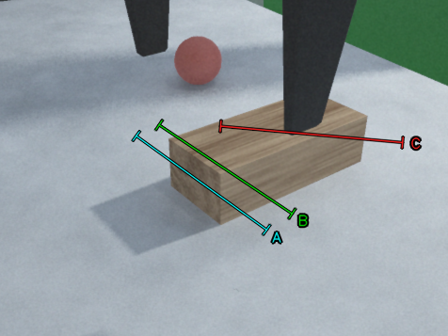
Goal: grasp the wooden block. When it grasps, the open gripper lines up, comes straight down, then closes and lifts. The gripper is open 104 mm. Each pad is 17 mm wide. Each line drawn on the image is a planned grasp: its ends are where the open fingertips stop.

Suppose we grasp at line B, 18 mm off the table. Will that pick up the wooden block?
Yes
